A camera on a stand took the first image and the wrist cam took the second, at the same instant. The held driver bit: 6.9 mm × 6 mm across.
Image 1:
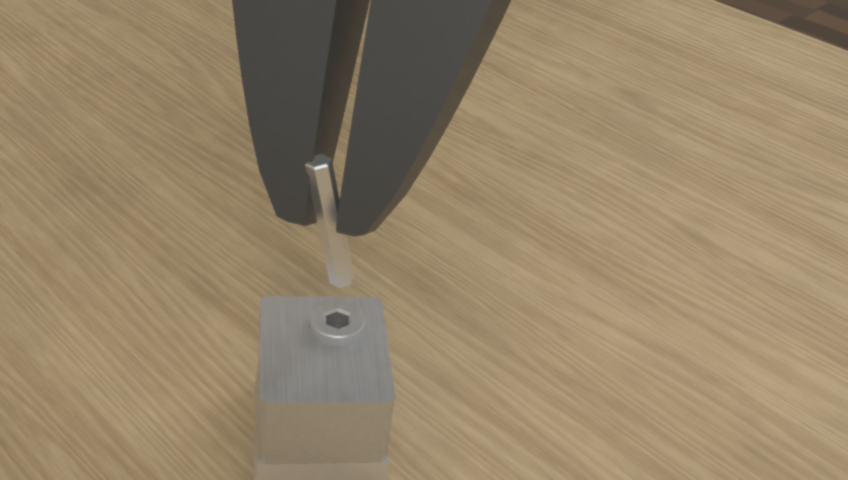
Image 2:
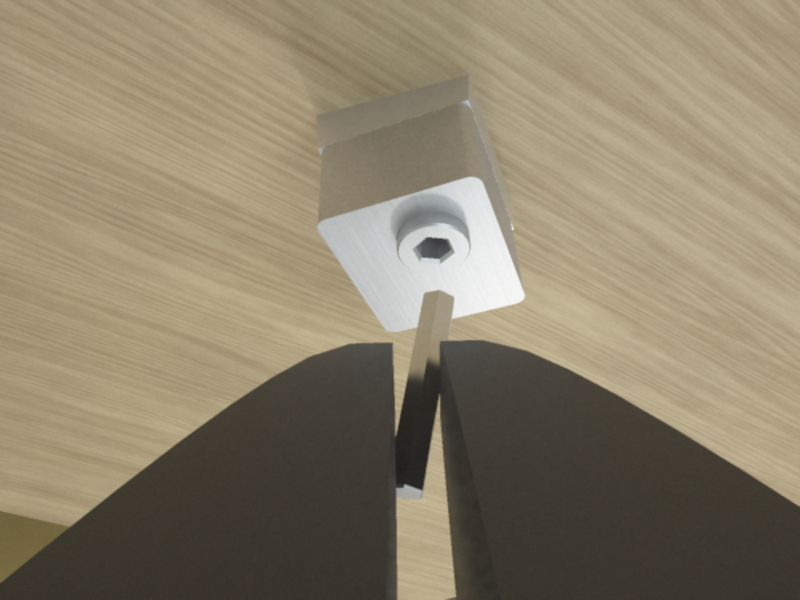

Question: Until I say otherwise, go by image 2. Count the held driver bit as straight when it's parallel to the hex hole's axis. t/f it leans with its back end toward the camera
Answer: false

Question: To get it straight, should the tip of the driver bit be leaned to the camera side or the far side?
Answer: Lean it 3.1° to the far side.

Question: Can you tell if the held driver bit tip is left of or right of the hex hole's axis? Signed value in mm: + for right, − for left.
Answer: +0.3

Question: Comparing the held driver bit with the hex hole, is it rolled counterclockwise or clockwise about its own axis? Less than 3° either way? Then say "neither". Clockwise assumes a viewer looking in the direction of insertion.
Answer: clockwise

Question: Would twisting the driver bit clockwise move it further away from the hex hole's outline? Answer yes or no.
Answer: Yes

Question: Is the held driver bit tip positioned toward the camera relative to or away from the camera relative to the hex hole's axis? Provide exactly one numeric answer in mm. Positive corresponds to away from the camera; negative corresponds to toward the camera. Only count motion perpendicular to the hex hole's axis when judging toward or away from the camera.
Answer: -0.6

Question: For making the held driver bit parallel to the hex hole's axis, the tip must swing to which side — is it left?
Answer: yes
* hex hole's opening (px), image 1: x=337, y=318
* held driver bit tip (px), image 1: x=342, y=280
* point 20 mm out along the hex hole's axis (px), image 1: x=342, y=261
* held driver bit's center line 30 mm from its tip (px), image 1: x=324, y=190
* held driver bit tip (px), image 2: x=439, y=298
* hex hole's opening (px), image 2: x=433, y=250
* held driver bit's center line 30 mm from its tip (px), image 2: x=413, y=441
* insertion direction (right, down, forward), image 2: [-0.03, -0.79, 0.62]
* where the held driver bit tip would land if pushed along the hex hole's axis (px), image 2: x=435, y=248
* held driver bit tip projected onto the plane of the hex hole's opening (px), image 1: x=339, y=317
